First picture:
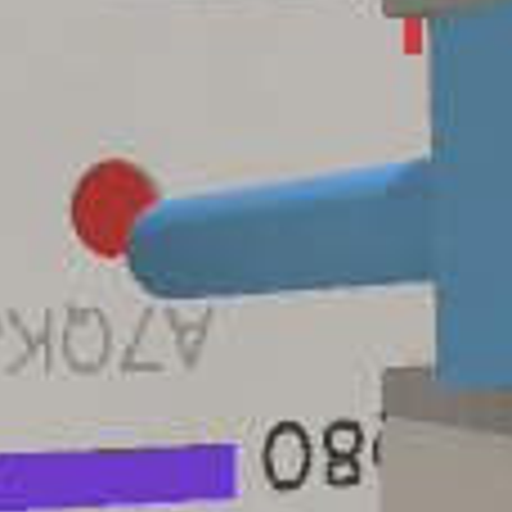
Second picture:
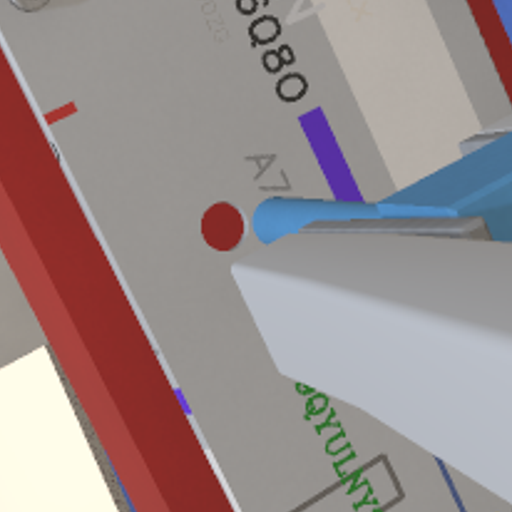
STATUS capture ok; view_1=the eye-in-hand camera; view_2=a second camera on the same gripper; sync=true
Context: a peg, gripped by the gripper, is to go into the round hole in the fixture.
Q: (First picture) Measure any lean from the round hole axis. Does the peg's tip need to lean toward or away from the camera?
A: It needs to lean toward the camera.

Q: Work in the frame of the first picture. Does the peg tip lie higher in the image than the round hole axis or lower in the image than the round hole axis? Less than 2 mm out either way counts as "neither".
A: Lower

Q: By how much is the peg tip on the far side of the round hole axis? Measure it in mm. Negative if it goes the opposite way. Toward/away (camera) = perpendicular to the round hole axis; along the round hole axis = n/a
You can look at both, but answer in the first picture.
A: -0.8

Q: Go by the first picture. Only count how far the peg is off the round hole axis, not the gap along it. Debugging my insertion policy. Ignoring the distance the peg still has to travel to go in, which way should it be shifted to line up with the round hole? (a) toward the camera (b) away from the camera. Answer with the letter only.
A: b

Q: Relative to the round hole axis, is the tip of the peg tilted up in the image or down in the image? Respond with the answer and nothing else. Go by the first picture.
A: Down

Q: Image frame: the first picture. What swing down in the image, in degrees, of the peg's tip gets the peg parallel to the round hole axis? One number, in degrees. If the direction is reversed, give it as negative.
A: -3
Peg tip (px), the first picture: (172, 249)
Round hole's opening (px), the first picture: (117, 208)
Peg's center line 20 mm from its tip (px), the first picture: (297, 235)
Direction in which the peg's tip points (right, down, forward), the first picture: [-0.45, 0.06, 0.89]
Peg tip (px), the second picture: (276, 221)
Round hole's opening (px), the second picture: (224, 226)
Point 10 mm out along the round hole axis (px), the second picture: (252, 224)
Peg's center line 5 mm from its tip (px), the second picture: (290, 223)
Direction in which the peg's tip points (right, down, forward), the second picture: [-0.43, -0.04, 0.90]
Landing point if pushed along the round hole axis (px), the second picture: (243, 224)
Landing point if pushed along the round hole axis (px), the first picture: (104, 246)

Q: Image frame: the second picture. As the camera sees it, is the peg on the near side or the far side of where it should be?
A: the far side

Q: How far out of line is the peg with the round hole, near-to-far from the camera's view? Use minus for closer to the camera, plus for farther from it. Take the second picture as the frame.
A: +2.5 mm
